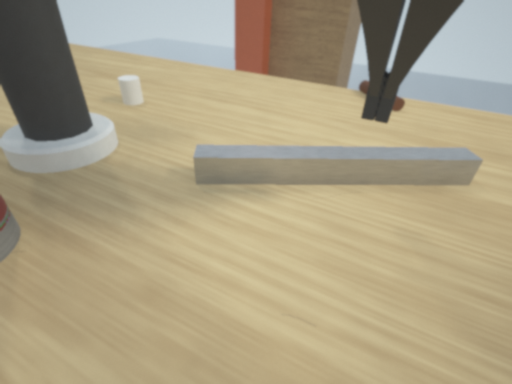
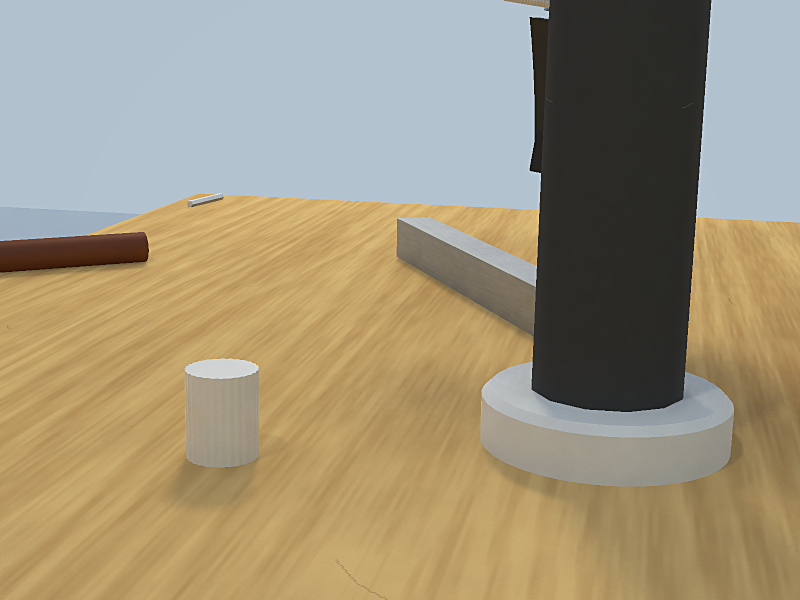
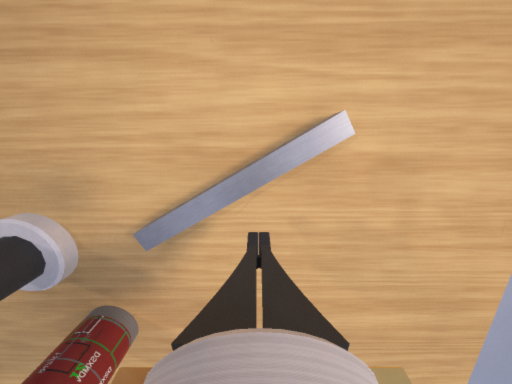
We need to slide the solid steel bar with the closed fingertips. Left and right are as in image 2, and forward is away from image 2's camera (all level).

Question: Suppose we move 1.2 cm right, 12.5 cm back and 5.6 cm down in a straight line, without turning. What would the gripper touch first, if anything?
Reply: The solid steel bar
